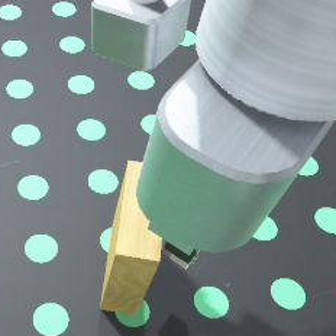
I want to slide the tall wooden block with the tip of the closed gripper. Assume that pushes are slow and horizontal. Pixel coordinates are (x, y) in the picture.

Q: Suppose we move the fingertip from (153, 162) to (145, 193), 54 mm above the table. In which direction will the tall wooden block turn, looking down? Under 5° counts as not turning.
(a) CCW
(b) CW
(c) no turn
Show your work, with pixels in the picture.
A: In the picture, it goes mostly down.
The center of mass is at (132, 241). Projected to the push's height, it's at (136, 226).
The push's line passes through the center of mass.
Pushing down, through the center of mass, slides it with almost no turn.
Answer: c
